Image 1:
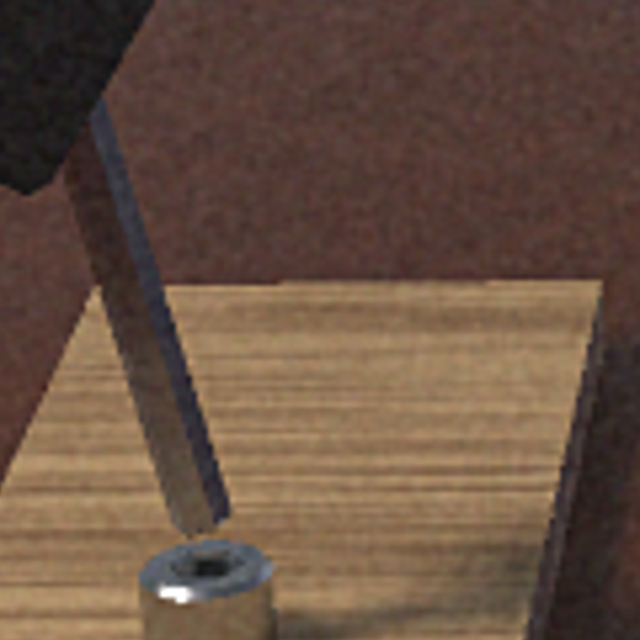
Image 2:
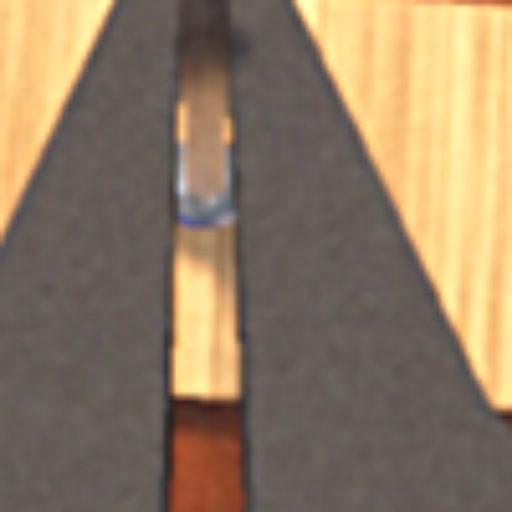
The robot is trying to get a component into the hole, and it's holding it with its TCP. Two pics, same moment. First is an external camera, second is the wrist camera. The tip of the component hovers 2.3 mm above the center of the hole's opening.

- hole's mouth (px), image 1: (205, 564)
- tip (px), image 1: (203, 522)
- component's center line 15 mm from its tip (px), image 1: (122, 261)
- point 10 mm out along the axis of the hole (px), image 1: (196, 380)
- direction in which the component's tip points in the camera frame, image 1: [0.24, 0.94, 0.25]
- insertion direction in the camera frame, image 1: [0.02, 0.98, 0.19]
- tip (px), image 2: (205, 180)
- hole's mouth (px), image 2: (204, 181)
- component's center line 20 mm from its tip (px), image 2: (204, 97)
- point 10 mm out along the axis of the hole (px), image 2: (213, 176)
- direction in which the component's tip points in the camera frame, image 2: [-0.01, 0.32, 0.95]
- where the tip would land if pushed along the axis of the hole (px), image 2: (203, 181)
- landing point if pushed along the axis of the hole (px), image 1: (206, 565)
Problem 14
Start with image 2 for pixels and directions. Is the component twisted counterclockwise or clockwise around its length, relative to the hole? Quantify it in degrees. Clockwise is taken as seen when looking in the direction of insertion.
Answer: Can't tell exactly from this view: probably between 10° clockwise and 18° counterclockwise. A closer look or another angle would help.
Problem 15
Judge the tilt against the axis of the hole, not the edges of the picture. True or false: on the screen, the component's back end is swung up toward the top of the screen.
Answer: True
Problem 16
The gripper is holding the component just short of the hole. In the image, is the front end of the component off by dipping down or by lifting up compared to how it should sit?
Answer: down
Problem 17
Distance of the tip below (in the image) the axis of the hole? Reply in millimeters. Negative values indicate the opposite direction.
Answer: 0
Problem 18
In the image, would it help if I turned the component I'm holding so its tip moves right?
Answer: No
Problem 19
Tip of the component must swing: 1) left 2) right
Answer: 1
